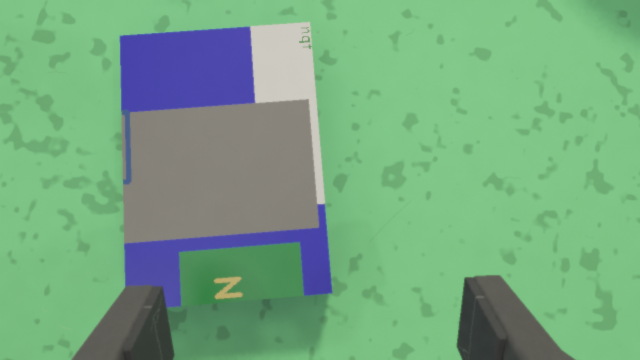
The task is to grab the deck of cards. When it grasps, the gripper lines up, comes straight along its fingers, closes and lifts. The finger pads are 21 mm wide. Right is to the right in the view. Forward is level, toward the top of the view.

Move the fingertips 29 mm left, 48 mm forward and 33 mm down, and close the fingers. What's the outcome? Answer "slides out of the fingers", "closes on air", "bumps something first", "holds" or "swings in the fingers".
holds
